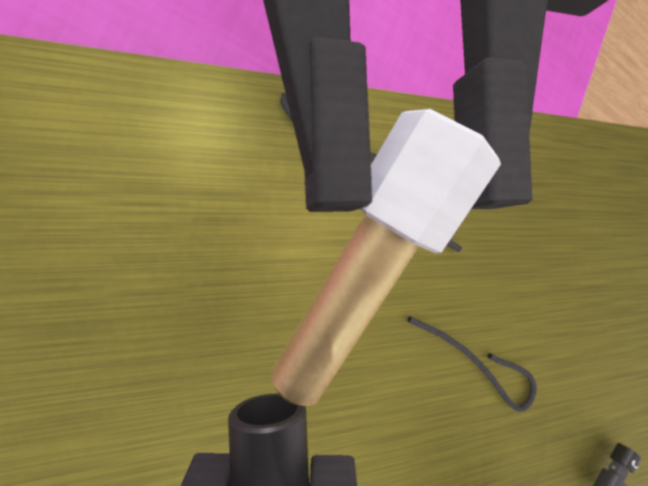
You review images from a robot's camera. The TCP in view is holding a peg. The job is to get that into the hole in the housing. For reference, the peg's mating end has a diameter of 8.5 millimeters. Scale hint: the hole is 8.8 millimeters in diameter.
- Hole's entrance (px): (267,409)
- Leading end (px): (292,388)
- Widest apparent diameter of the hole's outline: 61 px
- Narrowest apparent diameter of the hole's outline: 28 px
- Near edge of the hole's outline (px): (267,424)
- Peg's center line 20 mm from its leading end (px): (359,282)
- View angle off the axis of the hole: 65 deg
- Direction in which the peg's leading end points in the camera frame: [-0.49, 0.84, 0.21]
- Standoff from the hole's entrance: 1.9 mm
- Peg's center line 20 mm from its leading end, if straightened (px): (286,258)
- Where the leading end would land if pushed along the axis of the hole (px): (292,401)
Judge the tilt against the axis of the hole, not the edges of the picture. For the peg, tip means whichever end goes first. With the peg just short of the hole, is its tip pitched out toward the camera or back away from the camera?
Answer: Back away from the camera
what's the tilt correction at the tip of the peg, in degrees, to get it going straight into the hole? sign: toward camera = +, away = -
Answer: +19°
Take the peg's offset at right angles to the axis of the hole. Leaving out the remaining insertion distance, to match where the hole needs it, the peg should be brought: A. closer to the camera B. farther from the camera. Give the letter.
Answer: A
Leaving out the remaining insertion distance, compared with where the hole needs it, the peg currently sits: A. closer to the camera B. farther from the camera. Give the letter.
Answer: B
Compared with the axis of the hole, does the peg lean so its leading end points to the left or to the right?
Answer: Left
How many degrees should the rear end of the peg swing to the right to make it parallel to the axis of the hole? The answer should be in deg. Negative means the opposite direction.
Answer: -29
